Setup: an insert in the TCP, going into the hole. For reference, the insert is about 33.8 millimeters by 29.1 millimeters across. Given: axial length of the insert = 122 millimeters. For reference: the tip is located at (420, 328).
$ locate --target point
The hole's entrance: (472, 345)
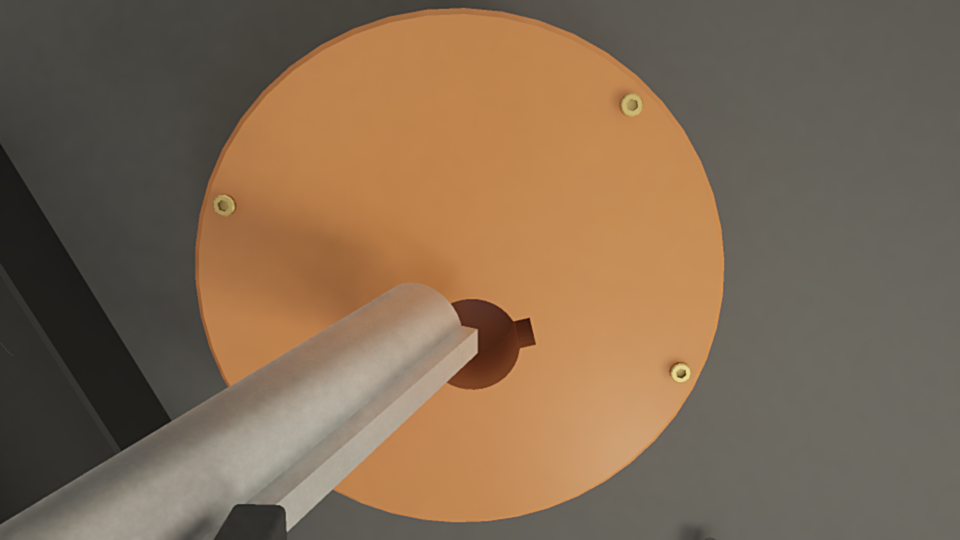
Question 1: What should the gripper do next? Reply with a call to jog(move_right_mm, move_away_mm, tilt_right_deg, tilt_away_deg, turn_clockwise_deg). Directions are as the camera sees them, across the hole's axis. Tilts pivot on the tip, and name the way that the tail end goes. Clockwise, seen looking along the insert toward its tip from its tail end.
jog(16.8, 7.3, 25, -12, -15)
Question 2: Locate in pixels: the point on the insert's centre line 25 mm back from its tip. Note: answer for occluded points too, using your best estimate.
(371, 364)
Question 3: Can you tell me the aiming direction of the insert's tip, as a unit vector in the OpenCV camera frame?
[0.44, -0.31, 0.84]
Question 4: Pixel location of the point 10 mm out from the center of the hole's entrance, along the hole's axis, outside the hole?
(471, 356)
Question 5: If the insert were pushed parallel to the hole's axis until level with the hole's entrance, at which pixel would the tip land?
(424, 315)
